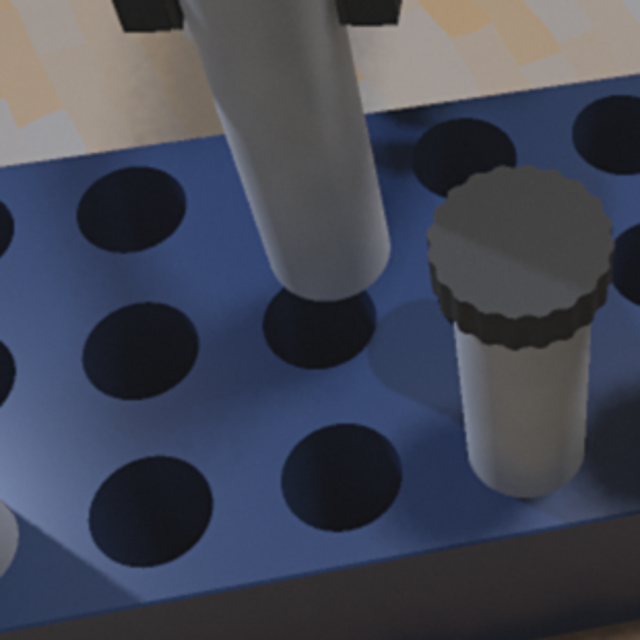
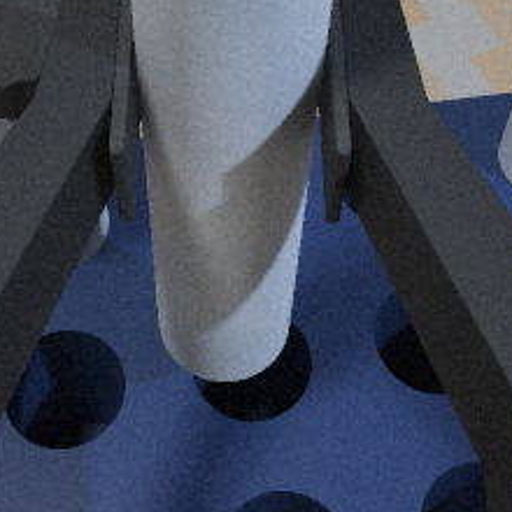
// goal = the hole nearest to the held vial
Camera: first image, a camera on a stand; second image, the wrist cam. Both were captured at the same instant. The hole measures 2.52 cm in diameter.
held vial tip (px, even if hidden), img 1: x=330, y=252
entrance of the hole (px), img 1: x=319, y=320
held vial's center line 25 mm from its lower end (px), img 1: x=310, y=179
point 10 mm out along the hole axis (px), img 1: x=313, y=295
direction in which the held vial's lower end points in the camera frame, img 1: [-0.01, 0.47, 0.88]
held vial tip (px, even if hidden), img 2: x=224, y=321
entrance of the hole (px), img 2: x=251, y=361
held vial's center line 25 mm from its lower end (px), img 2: x=225, y=258
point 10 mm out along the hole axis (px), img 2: x=252, y=342
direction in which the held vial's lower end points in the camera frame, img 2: [0.00, 0.62, 0.79]
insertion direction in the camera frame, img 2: [0.01, 0.60, 0.80]
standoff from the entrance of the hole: 24 mm
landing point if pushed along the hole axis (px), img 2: x=224, y=368
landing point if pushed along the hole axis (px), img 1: x=345, y=314
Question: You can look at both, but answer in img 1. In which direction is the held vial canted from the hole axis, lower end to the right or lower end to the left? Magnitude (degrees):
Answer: 1 degree right
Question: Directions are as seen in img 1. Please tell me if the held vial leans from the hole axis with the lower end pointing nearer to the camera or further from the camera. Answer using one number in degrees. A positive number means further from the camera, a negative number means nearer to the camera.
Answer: 1
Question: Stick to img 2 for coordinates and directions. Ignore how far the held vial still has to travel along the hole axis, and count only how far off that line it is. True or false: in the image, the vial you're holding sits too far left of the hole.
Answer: True
